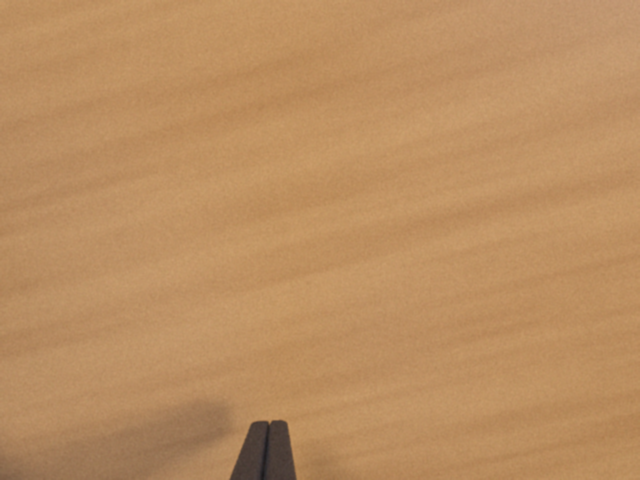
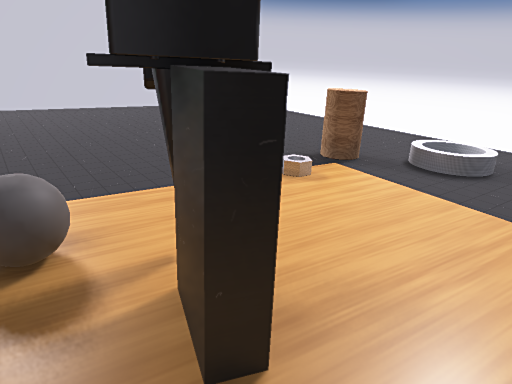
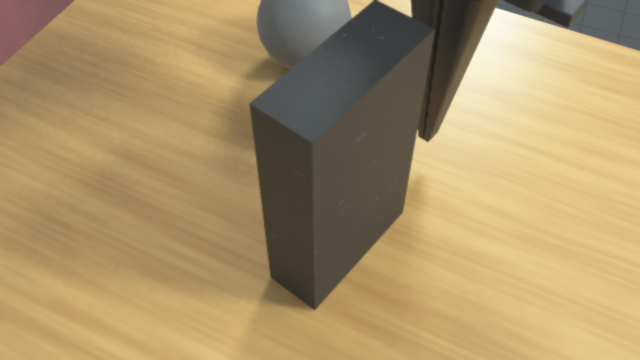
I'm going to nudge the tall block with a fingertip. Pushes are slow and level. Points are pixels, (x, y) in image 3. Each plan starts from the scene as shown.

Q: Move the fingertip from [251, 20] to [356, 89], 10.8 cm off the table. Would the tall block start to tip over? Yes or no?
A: Yes

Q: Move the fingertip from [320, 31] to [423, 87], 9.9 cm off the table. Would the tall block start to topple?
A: Yes.
